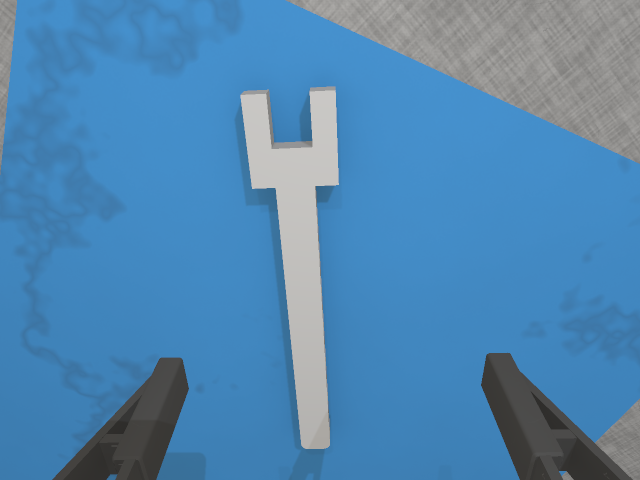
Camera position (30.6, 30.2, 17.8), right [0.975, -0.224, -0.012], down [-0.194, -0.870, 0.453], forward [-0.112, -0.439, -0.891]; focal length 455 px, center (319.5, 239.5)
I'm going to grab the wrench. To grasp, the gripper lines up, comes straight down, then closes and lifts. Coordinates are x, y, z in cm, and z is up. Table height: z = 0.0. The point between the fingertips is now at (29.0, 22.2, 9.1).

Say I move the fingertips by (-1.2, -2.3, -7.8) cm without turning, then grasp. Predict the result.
The fingers miss it, and close on air.

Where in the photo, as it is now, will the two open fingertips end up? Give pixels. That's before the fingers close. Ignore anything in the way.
(229, 287) and (403, 284)

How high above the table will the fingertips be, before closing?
1.3 cm
